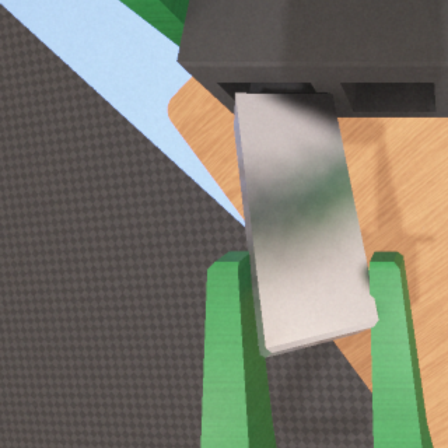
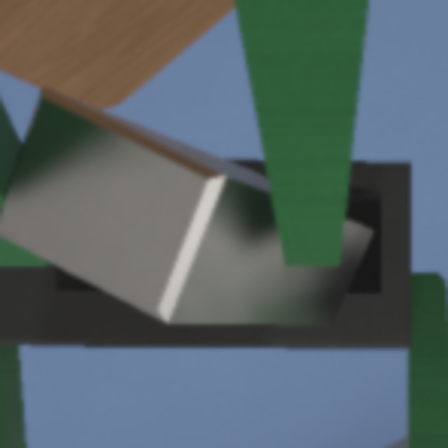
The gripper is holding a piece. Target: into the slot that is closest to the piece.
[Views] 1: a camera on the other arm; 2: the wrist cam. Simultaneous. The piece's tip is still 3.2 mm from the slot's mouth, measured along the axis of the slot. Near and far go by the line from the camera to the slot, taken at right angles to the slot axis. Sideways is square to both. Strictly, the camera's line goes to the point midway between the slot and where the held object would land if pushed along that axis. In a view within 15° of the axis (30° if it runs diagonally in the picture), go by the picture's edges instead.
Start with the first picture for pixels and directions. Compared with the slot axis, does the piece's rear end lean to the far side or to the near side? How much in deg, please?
near side, 8 degrees
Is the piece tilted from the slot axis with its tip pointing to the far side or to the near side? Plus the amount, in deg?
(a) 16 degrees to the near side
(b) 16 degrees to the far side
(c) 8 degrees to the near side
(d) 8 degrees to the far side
d
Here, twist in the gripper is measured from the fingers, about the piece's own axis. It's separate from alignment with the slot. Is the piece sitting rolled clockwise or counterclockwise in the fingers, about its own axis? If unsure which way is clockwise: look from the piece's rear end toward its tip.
clockwise
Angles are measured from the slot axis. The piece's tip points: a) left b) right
a
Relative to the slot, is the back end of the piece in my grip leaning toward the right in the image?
Yes
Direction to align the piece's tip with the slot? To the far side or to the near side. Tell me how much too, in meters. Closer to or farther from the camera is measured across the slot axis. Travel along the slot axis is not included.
far side, 0.0024 m
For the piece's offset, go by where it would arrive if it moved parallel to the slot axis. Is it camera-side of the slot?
Yes.
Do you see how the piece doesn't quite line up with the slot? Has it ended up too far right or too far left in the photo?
It's ended up too far right.
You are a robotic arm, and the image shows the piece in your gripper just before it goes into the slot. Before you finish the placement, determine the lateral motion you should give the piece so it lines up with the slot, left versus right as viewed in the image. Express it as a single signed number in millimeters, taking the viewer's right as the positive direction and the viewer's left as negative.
-1.6 mm
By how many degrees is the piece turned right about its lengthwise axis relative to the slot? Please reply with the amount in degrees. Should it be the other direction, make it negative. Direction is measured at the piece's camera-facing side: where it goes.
26
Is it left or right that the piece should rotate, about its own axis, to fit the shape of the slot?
left
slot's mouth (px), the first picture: [276, 98]
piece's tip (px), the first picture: [282, 107]
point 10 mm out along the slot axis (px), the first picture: [271, 135]
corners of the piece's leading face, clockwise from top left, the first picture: [239, 92], [327, 92], [317, 120], [237, 122]
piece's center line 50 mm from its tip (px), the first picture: [314, 315]
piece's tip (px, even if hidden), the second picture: [294, 248]
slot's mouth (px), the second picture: [311, 240]
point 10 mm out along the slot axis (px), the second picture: [306, 232]
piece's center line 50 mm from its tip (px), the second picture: [128, 210]
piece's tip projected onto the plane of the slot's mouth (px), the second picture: [296, 251]
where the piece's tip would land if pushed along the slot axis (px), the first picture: [283, 95]
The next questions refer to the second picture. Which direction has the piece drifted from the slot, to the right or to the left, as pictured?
It has drifted to the left.
